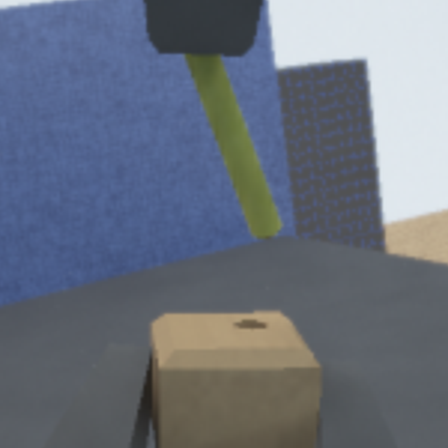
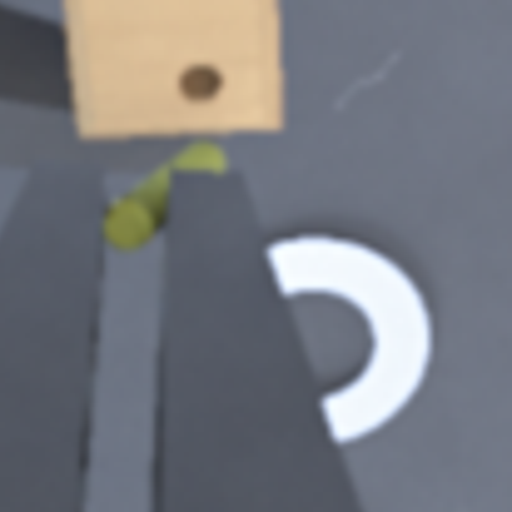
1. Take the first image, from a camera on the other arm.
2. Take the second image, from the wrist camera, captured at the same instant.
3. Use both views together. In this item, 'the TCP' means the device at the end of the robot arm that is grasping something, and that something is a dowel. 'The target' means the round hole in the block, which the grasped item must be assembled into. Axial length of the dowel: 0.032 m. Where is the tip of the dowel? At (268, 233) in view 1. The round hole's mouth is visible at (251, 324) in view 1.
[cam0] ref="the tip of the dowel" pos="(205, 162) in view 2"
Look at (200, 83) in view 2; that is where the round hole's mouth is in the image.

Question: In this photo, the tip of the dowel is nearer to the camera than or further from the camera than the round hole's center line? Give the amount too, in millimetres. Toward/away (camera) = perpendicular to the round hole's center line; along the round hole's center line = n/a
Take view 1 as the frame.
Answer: 1 mm further

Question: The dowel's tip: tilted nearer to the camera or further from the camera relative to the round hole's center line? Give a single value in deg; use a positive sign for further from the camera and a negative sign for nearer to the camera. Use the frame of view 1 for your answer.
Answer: 15

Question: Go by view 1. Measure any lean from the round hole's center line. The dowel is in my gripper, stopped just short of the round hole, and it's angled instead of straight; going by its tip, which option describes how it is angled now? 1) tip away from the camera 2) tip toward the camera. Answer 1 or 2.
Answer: 1

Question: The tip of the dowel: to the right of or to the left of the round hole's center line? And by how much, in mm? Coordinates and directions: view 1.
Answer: 2 mm right

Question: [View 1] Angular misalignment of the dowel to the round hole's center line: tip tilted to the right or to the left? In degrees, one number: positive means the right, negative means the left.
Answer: 21

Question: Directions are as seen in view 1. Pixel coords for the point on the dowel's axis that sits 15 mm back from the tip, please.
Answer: (231, 133)

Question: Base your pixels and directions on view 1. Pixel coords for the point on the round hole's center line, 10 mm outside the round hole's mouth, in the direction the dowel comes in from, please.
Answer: (253, 252)

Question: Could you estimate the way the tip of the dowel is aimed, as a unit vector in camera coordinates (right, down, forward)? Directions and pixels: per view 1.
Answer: [0.32, 0.81, 0.49]

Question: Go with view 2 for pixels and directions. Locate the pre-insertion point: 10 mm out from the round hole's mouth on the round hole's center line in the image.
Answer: (200, 133)

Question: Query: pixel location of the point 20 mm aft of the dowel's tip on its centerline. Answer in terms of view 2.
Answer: (158, 200)

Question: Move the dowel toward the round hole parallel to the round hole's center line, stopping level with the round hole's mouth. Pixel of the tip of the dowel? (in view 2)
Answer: (205, 99)

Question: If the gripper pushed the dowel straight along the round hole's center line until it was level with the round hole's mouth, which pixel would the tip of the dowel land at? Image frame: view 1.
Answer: (265, 323)
